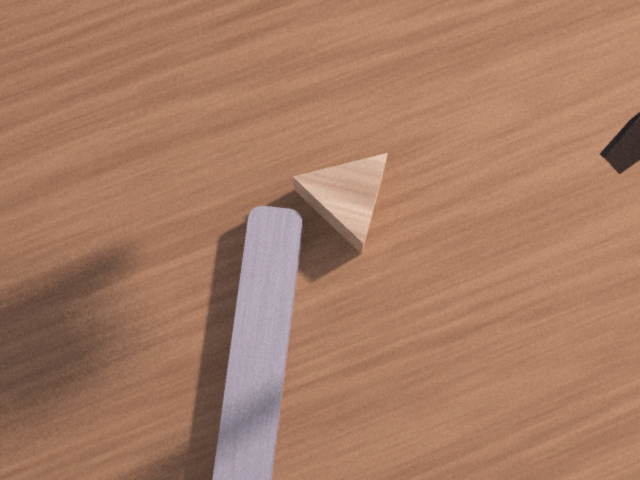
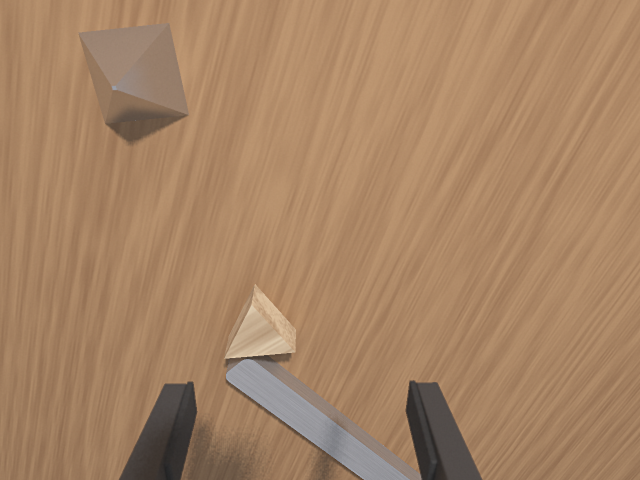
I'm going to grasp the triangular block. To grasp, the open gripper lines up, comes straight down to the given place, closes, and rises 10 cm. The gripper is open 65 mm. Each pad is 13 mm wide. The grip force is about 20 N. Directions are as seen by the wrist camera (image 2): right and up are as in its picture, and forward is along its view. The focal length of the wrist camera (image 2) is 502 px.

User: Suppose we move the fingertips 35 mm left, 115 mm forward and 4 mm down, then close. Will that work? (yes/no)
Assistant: yes

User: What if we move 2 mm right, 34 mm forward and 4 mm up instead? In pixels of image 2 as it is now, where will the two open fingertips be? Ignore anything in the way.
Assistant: (222, 356) and (395, 355)
